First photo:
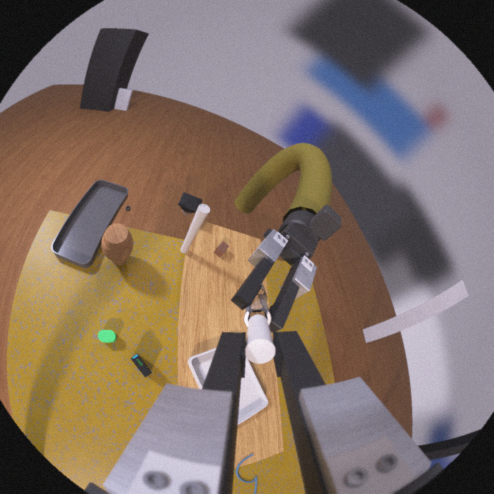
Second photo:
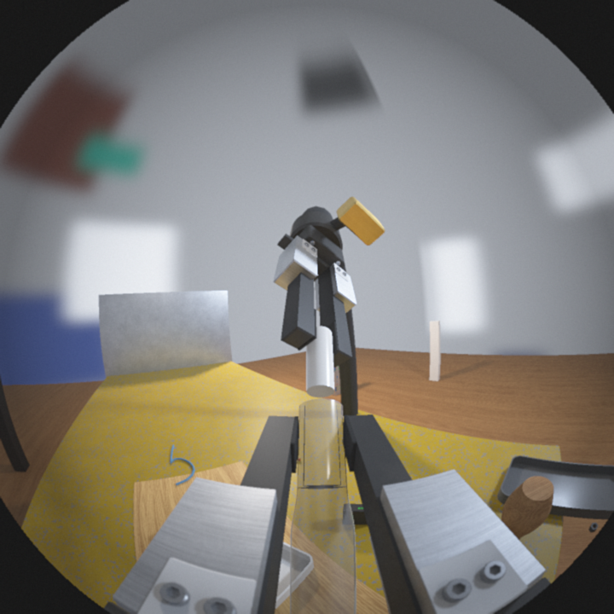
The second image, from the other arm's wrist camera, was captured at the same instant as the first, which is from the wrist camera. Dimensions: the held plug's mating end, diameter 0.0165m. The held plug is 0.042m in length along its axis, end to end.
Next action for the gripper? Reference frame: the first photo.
It's lined up and straight, so slide it straight in.
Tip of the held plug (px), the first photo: (258, 323)
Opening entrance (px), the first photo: (257, 319)
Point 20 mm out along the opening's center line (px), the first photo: (258, 329)
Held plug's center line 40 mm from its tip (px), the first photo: (260, 349)
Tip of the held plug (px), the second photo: (320, 391)
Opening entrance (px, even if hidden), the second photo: (320, 407)
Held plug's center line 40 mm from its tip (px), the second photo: (318, 337)
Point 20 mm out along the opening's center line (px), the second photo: (319, 375)
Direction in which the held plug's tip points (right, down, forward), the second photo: [0.00, 0.68, -0.74]
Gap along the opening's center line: 9.5 mm
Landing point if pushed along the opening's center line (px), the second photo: (320, 407)
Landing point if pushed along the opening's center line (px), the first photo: (257, 319)
